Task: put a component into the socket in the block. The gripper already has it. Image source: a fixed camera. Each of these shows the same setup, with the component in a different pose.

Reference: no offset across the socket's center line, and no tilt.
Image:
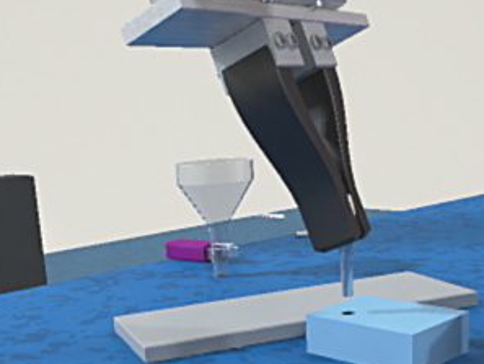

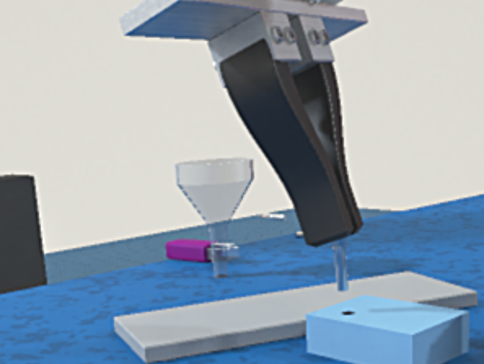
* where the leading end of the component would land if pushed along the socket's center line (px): [343, 311]

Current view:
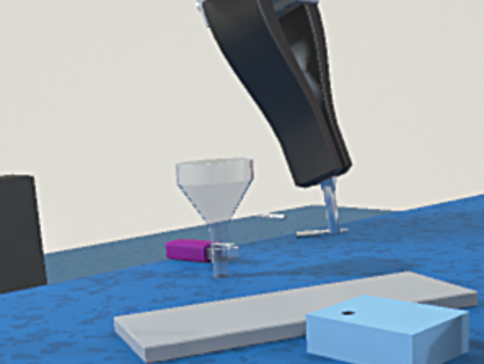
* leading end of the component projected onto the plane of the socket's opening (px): [337, 311]

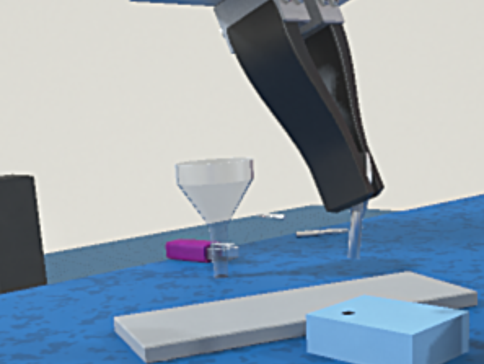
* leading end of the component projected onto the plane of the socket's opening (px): [354, 315]

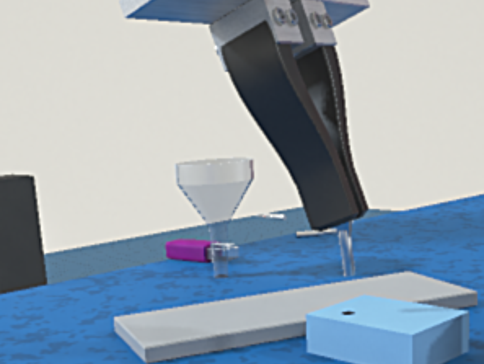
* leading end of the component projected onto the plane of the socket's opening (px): [351, 312]
